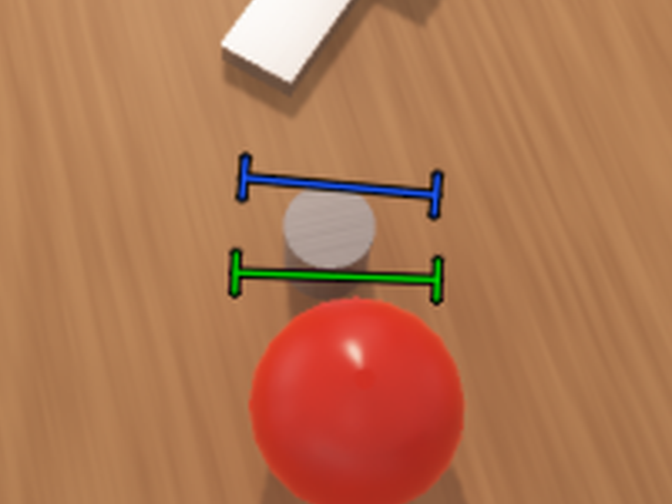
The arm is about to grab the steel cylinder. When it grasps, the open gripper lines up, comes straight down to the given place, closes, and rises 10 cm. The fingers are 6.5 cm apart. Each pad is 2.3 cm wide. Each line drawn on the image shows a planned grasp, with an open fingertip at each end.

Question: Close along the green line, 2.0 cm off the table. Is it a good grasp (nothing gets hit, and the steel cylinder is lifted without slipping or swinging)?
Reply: Yes.
